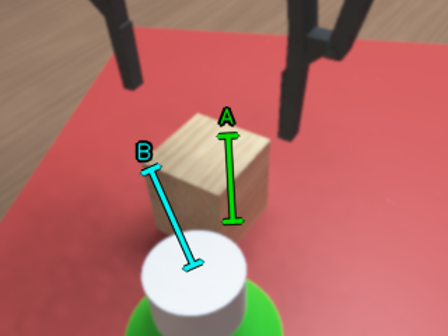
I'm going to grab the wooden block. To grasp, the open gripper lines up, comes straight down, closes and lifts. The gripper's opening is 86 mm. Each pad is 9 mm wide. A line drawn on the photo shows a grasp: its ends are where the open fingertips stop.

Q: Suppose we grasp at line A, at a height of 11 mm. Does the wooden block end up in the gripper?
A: No
